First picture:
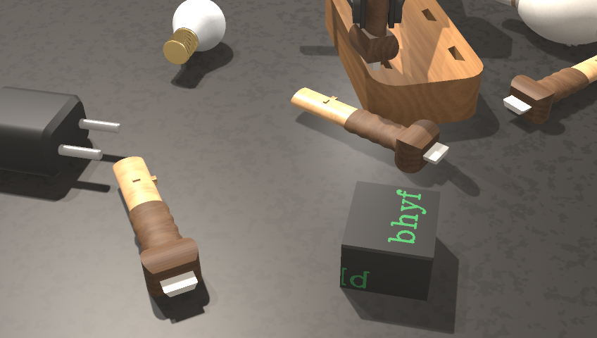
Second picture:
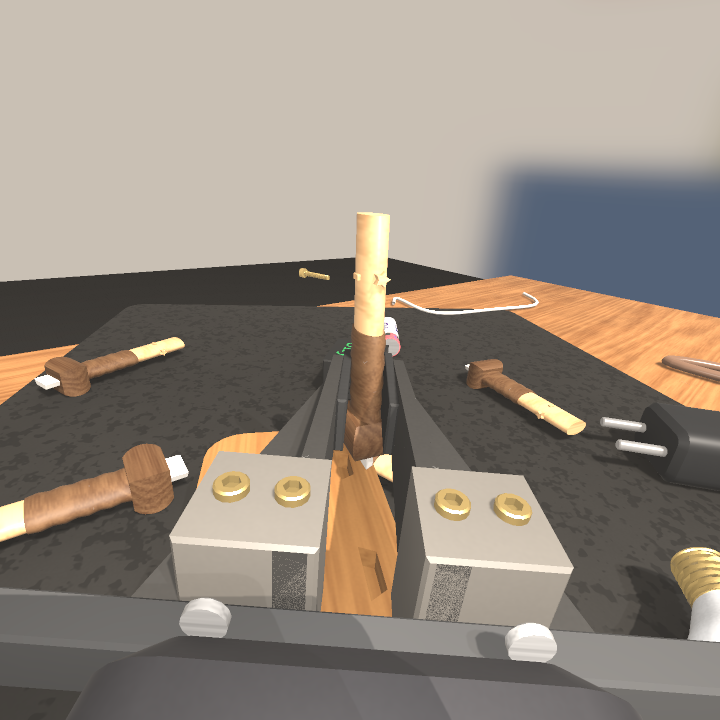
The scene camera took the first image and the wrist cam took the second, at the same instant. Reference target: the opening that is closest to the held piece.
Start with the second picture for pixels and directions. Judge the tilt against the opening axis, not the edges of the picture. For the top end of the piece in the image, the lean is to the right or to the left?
left
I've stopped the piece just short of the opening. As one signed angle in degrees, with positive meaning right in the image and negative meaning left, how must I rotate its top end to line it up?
2.0°
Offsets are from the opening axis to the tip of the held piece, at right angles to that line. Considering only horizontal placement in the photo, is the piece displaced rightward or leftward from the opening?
It's displaced rightward.
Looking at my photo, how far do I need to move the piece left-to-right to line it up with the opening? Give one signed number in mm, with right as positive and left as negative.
-6.0 mm
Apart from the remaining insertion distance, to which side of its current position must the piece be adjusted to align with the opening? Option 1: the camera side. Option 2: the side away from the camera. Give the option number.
1
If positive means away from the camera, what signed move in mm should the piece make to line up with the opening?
-3.6 mm
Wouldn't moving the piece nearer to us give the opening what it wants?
Yes
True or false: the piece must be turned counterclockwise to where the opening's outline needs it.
False
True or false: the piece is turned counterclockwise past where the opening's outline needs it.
True
